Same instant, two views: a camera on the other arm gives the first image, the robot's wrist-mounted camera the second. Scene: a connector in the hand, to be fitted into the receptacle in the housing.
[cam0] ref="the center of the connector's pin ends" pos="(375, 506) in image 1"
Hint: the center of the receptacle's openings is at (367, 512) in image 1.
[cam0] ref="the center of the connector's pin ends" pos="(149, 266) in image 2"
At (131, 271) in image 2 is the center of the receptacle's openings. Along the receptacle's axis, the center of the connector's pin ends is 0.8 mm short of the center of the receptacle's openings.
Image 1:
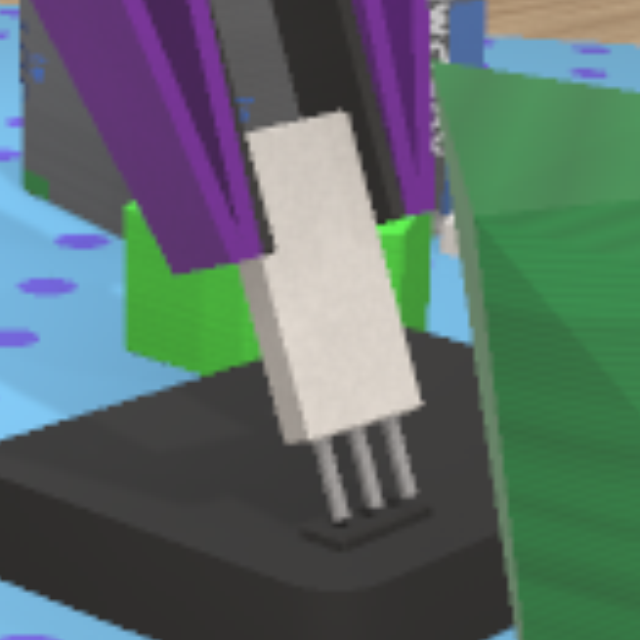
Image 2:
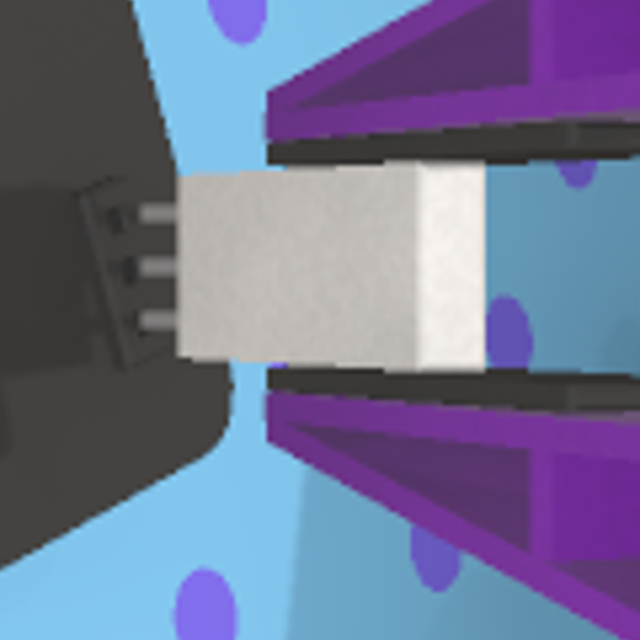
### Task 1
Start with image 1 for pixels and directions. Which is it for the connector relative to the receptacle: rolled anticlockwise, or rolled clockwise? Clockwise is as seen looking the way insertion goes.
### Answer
Clockwise
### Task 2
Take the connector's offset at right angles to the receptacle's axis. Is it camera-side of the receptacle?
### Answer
Yes.
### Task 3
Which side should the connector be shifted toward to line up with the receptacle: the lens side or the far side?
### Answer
the far side
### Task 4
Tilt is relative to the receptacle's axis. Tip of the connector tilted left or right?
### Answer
Right
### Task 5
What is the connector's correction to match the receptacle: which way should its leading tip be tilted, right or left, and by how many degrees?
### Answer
Left, 16 degrees
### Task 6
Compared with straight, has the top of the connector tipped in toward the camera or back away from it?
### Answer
It has tipped 14 degrees back away from the camera.
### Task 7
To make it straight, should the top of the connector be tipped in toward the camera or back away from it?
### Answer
It should be tipped 14 degrees in toward the camera.
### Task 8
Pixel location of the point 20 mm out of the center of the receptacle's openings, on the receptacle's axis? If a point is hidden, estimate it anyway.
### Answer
(373, 291)
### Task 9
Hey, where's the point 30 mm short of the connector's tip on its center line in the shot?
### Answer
(287, 167)
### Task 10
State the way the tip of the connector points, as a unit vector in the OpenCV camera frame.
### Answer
[0.24, 0.96, 0.16]
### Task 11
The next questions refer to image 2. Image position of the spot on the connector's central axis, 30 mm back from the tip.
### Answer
(417, 266)
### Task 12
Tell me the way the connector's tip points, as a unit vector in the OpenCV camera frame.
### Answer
[-0.44, 0.00, 0.90]
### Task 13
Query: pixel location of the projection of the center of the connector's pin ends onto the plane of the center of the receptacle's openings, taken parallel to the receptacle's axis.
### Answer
(140, 267)
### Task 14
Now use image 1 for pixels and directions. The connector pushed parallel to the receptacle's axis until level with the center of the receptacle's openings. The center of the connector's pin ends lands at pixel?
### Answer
(375, 515)
